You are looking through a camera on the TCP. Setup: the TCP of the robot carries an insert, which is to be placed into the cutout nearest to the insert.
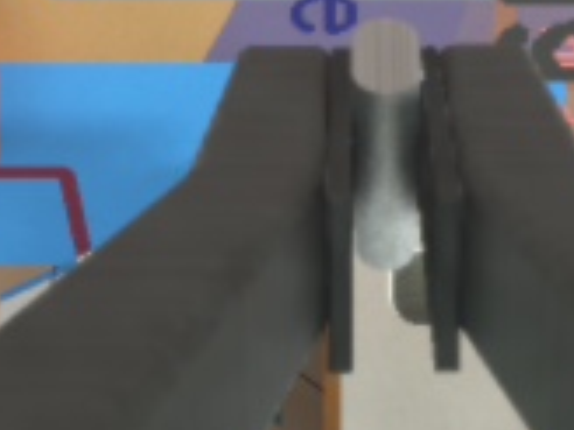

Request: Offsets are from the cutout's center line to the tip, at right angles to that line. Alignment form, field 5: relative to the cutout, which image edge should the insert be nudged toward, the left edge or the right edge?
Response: Right edge

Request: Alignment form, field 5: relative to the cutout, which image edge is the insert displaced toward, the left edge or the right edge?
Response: Left edge

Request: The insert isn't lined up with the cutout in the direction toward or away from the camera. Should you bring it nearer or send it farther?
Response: Farther

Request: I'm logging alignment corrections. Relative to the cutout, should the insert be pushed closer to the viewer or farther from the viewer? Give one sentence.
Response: It should be pushed farther from the viewer.

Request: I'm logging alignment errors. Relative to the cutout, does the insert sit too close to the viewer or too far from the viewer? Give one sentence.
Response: It sits too close to the viewer.
